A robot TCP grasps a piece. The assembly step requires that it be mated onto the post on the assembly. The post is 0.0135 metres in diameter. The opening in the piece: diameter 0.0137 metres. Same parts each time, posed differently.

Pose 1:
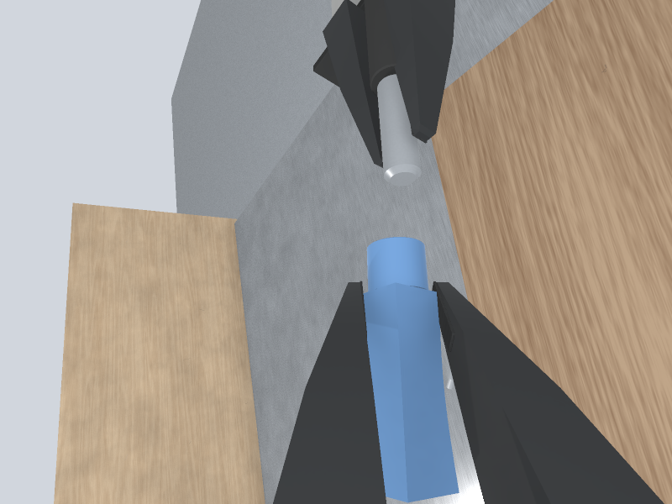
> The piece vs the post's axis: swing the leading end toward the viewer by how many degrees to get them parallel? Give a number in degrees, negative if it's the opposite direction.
0
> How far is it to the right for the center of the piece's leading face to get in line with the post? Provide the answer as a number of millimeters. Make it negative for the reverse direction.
5
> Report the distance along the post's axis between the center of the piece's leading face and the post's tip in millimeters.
26 mm

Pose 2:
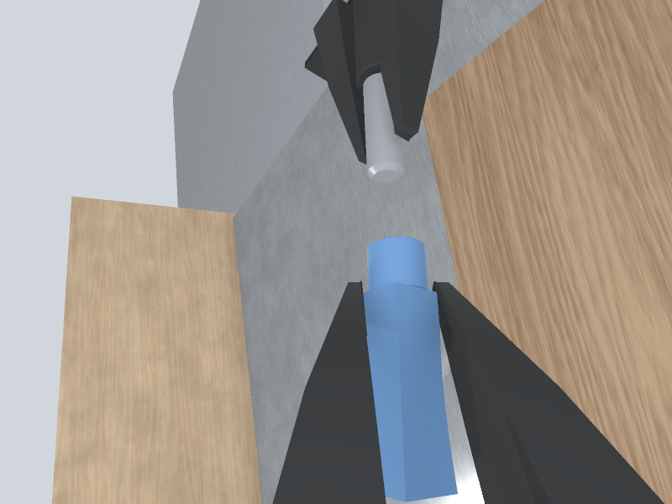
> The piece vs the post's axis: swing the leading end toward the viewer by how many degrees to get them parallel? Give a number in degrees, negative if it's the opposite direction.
2
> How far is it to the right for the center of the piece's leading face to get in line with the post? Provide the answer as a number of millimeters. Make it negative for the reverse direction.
-2
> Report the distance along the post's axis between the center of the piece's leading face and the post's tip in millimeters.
28 mm

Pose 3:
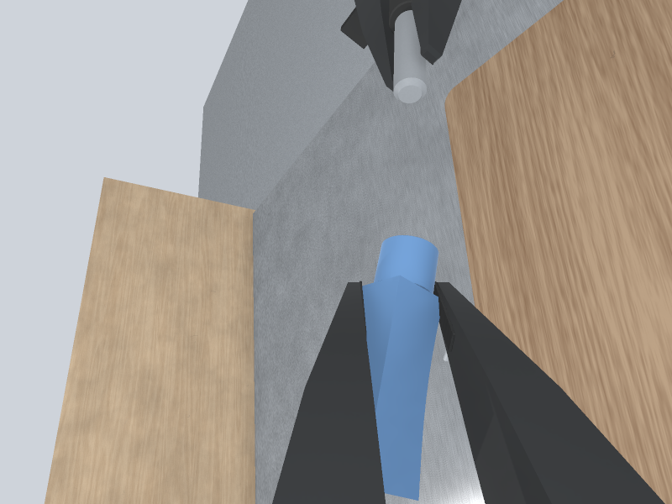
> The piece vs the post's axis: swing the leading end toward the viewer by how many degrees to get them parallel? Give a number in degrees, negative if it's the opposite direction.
4
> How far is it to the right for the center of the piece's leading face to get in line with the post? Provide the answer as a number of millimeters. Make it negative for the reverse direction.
0
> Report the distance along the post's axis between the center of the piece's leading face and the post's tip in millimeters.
69 mm

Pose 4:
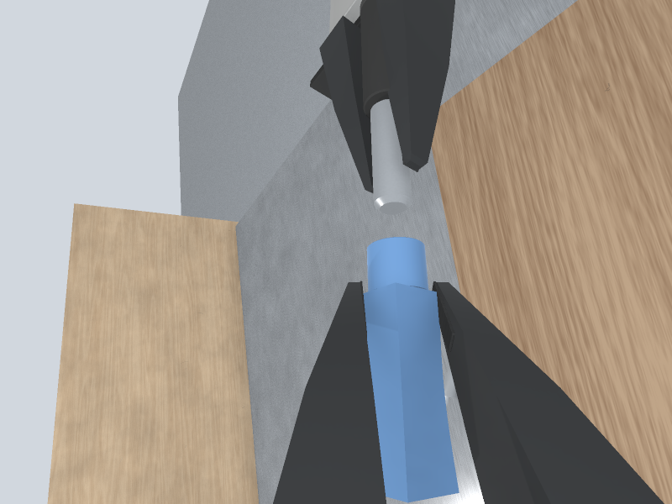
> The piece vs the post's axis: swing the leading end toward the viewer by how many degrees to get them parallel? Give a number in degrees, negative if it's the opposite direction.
0
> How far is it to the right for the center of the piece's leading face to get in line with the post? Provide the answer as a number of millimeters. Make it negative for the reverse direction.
0
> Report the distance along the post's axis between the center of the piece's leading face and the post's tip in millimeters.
15 mm

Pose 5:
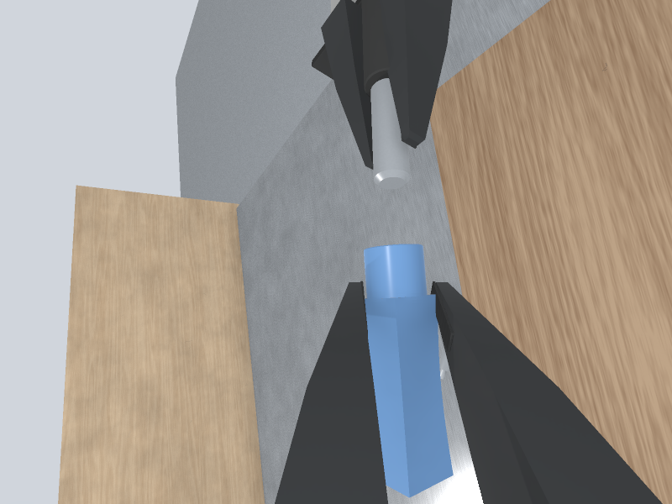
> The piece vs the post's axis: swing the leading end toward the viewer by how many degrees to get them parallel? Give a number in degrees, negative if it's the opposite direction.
-14
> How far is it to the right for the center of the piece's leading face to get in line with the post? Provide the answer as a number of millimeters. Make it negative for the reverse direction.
1
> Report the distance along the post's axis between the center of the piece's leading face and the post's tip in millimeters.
28 mm

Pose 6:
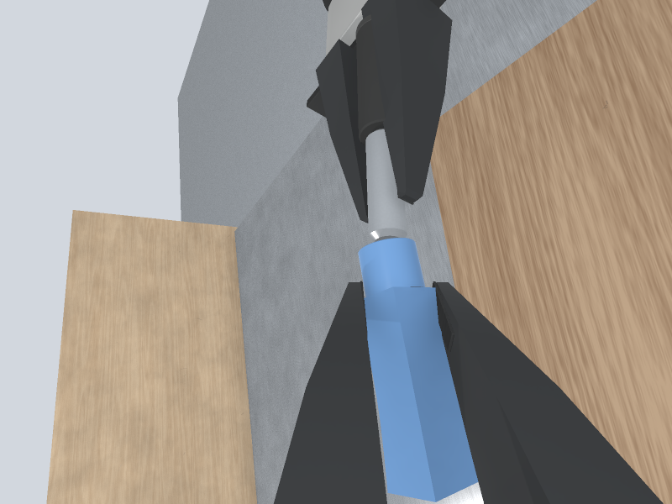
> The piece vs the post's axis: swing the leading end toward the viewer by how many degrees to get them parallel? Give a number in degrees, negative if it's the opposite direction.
-4
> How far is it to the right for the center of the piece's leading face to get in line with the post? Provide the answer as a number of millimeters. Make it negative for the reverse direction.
1
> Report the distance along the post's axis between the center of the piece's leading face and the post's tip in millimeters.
4 mm

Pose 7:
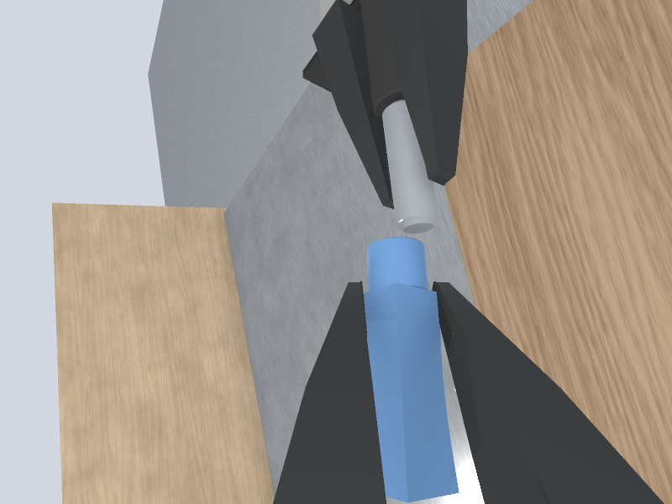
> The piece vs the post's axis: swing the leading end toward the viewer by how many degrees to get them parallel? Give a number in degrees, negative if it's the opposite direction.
5
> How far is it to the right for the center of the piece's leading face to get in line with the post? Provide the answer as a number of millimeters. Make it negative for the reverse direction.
8
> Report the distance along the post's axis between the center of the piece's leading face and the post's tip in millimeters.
2 mm

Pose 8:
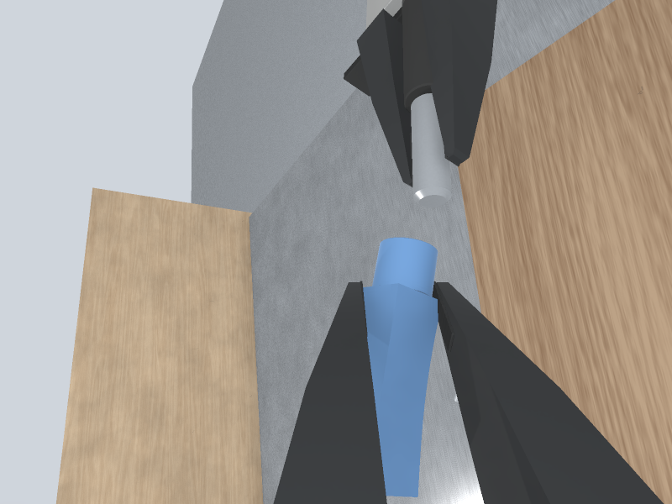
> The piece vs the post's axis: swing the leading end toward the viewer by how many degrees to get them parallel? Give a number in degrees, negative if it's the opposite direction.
0
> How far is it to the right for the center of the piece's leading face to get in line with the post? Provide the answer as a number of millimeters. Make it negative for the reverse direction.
9
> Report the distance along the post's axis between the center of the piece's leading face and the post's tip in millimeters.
19 mm
